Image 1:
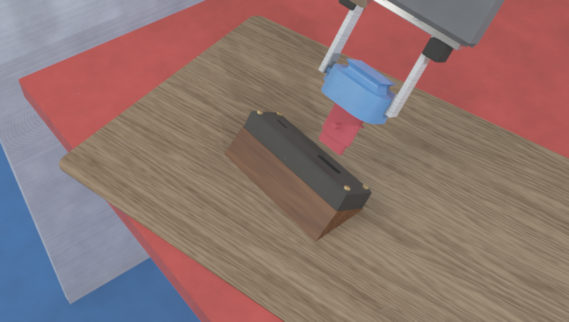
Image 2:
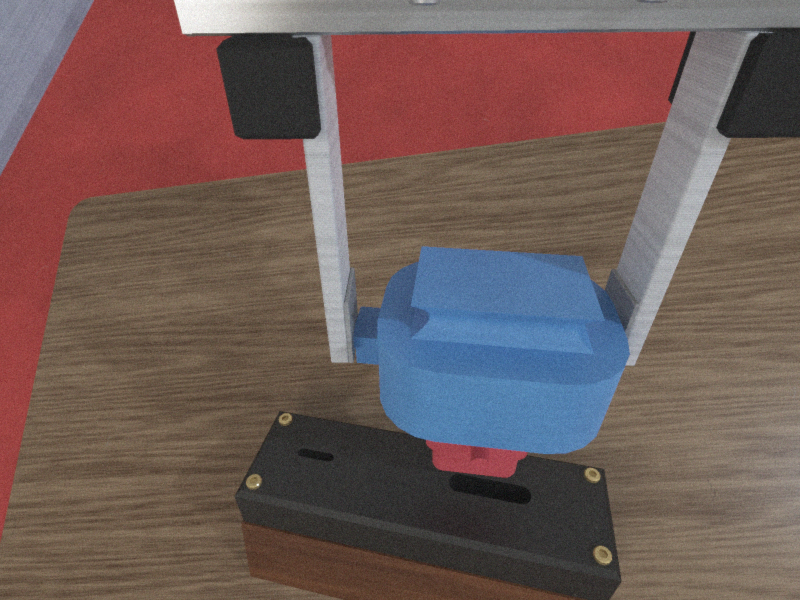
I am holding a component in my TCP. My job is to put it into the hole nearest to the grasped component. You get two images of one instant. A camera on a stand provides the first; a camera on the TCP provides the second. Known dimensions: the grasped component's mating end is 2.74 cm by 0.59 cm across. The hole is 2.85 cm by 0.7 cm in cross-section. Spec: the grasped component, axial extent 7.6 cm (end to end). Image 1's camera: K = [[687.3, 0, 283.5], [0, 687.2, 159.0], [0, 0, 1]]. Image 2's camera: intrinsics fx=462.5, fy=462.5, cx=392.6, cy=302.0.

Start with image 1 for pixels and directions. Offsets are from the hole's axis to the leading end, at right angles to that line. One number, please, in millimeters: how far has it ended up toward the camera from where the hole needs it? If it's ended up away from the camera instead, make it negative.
-2.1 mm
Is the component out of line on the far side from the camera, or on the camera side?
On the far side from the camera, 2.1 mm.
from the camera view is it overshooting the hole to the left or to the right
to the left
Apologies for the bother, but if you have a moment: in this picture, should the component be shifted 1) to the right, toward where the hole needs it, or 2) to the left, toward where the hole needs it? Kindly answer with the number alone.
1
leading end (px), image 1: (329, 146)
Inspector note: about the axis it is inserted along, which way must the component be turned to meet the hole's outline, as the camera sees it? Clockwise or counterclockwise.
clockwise
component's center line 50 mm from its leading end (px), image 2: (490, 358)
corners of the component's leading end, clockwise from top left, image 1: (317, 138), (321, 138), (342, 154), (338, 155)
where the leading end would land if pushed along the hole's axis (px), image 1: (322, 159)
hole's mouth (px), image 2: (489, 488)
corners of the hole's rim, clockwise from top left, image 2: (450, 472), (530, 487), (530, 506), (448, 489)
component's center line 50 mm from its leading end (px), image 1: (357, 98)
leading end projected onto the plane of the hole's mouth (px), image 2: (469, 489)
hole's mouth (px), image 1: (329, 164)
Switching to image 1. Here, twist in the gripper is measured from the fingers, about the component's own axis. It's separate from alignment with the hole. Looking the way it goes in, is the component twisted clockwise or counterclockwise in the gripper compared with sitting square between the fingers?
It's twisted clockwise in the gripper.
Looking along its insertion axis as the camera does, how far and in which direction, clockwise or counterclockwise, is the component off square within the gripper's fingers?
It's 7° clockwise off square in the fingers.
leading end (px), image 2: (472, 466)
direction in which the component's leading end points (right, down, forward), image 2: [0.01, 0.80, 0.60]
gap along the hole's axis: 13.8 mm
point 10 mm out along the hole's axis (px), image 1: (334, 154)
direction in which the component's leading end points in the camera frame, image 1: [-0.44, 0.82, 0.37]
